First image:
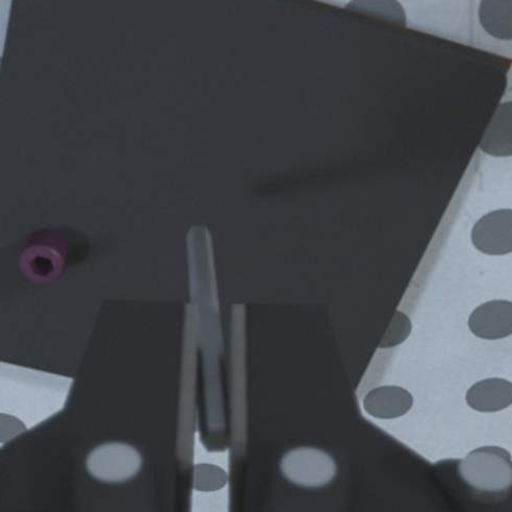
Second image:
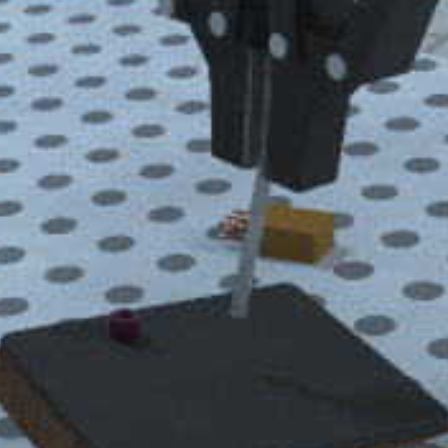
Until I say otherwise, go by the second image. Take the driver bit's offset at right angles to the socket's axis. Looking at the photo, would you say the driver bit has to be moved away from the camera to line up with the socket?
Yes
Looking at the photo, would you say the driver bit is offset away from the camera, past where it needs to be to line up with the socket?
No
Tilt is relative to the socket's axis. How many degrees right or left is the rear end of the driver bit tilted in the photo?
7° right.
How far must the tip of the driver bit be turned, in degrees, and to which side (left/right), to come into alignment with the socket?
7 degrees, right
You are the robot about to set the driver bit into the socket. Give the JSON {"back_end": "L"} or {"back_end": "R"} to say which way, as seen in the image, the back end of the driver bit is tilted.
{"back_end": "R"}
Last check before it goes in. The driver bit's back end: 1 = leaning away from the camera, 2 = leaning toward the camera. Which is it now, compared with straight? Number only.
1
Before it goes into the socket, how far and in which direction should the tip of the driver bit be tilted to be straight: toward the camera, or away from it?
2° away from the camera
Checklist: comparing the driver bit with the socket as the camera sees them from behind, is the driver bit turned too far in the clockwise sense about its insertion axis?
No
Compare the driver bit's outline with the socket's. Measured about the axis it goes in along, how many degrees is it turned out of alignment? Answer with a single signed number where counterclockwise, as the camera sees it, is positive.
+15 degrees
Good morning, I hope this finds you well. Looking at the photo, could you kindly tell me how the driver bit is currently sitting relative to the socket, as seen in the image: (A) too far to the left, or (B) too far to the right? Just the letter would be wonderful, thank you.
B
